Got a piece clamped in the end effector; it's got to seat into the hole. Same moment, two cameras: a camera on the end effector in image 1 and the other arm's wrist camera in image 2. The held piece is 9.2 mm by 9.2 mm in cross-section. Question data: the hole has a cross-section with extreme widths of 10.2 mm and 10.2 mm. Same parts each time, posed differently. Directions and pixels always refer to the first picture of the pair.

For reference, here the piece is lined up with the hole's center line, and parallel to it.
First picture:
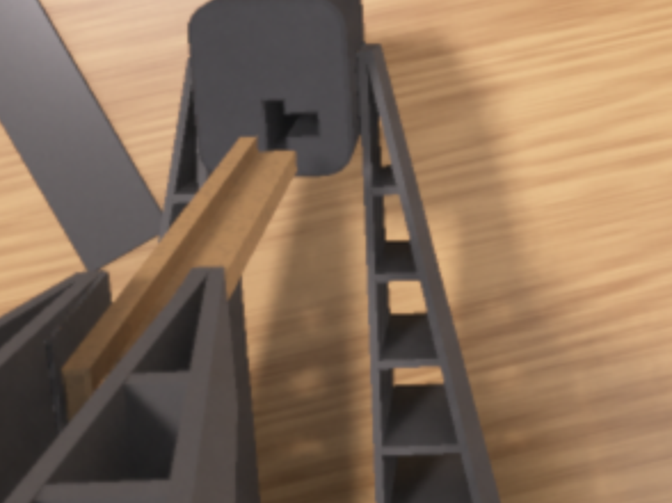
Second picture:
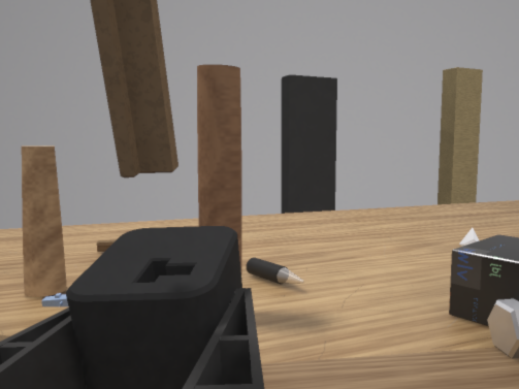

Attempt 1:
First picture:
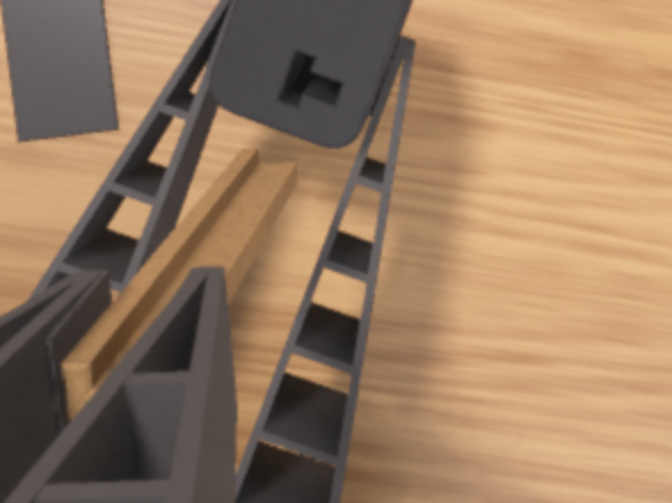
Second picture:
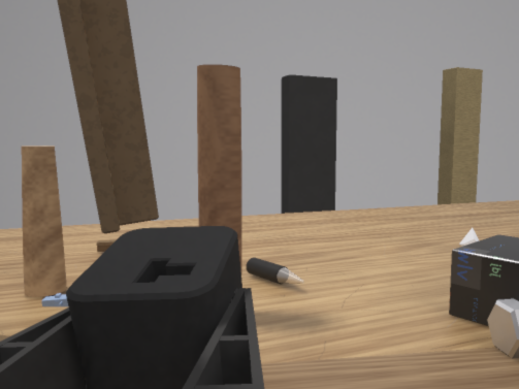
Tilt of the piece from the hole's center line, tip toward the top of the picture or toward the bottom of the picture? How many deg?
0.0 deg

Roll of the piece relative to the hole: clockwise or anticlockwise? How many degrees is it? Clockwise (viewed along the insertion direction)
Anticlockwise, 23.3 deg

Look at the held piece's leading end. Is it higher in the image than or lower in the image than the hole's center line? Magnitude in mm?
Lower, 11.9 mm
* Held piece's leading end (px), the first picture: [271, 172]
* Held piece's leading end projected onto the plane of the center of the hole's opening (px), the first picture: [288, 147]
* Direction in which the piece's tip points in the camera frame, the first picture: [0.00, -0.17, 0.98]
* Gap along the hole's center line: 16.3 mm
